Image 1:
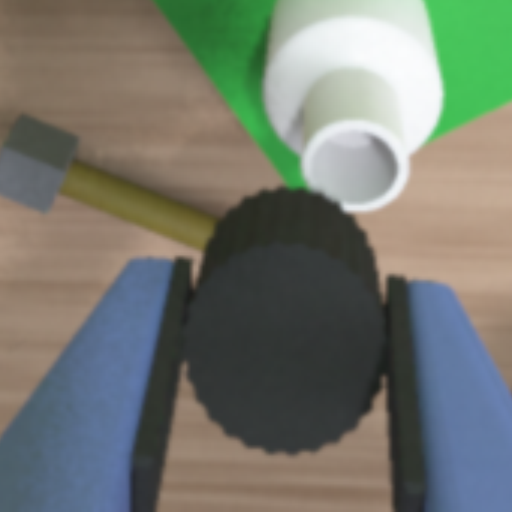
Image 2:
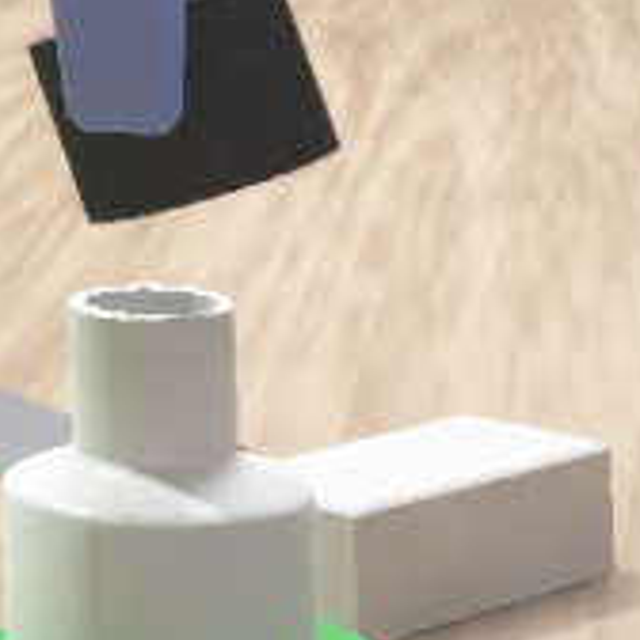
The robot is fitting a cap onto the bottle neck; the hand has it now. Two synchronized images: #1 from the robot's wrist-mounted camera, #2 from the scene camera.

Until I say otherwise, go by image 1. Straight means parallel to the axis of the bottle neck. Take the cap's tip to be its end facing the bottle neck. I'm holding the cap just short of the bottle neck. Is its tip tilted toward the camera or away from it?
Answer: Away from the camera.

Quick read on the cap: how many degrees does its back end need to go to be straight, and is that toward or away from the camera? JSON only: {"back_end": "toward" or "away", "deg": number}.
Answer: {"back_end": "away", "deg": 18}

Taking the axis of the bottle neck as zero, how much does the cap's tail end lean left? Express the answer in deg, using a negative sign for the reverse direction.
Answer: -1

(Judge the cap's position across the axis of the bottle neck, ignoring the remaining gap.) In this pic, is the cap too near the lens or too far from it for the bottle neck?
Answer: Too far

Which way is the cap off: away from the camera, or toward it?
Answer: away

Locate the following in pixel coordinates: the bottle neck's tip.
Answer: x=354, y=167

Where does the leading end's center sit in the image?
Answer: x=289, y=276

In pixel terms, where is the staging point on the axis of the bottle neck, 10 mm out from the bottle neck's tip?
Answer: x=356, y=228

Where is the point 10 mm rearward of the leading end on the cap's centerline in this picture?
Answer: x=286, y=324

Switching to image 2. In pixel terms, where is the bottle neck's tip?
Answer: x=151, y=301

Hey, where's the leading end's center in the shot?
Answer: x=213, y=184

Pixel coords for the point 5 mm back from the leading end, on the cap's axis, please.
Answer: x=191, y=121

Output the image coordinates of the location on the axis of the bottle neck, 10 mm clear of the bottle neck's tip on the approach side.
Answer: x=147, y=175

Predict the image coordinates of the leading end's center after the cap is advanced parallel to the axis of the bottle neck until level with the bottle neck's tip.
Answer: x=217, y=324

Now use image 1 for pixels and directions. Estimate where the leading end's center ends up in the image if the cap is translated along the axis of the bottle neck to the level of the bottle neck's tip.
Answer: x=293, y=208
